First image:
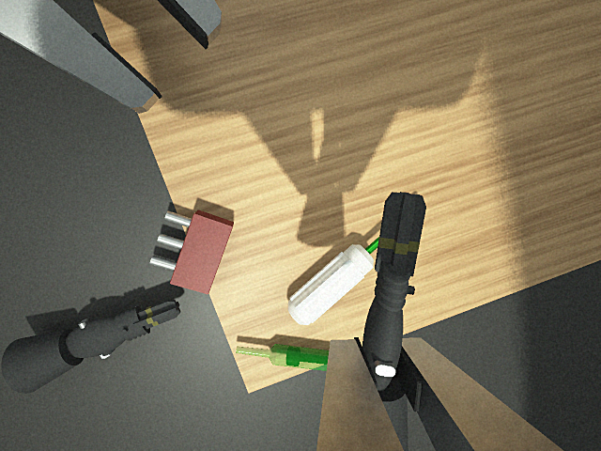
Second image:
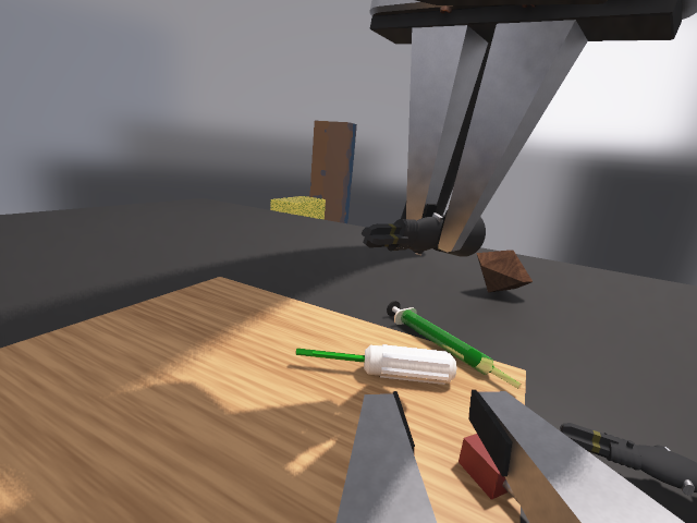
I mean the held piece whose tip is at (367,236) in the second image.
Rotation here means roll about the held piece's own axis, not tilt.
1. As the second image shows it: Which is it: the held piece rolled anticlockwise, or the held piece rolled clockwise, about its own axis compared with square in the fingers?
Clockwise
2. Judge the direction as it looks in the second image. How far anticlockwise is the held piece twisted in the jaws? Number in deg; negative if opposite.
-11.3
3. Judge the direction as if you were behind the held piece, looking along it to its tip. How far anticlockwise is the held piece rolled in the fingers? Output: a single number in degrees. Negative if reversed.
11.3
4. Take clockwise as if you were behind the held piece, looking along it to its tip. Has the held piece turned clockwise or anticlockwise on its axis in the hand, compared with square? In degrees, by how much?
11.3° anticlockwise
